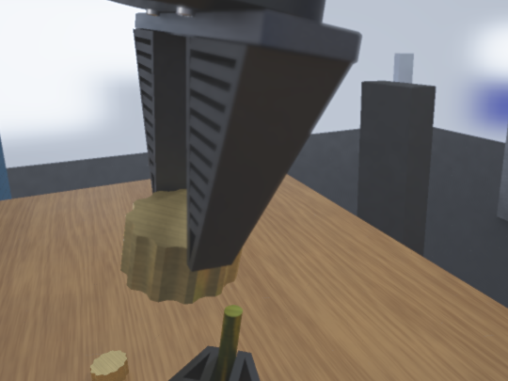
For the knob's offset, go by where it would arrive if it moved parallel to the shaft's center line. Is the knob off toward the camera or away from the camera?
away from the camera
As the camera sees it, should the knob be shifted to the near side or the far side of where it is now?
the near side
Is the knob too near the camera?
No
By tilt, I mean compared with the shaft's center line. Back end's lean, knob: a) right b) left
a
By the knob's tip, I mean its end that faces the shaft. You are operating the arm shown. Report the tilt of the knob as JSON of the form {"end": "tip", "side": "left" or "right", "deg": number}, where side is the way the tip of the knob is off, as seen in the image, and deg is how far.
{"end": "tip", "side": "left", "deg": 2.7}
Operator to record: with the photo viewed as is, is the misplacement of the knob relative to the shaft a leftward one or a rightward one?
Leftward
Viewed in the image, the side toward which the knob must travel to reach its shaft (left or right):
Right
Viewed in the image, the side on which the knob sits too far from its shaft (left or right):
Left
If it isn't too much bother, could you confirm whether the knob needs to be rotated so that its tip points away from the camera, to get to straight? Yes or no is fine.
No
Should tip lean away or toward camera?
toward
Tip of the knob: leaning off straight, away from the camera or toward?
Away
